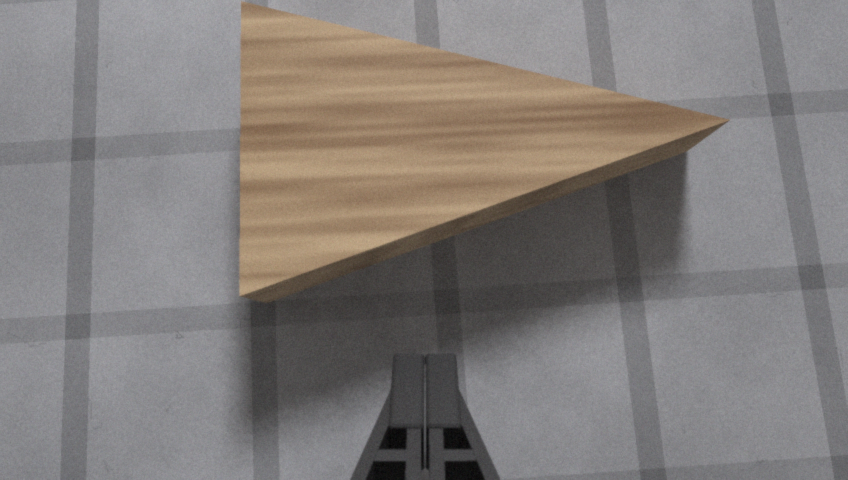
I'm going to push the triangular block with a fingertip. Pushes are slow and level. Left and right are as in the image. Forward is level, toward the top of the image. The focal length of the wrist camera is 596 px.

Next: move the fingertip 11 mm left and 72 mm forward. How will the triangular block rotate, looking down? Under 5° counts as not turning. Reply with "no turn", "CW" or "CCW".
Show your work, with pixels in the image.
The push goes from (424, 374) to (380, 81).
In the image, it goes mostly up.
The center of mass is at (405, 150).
The push's line passes left of the center of mass.
Pushing up, left of the center of mass, turns it clockwise.
Answer: CW
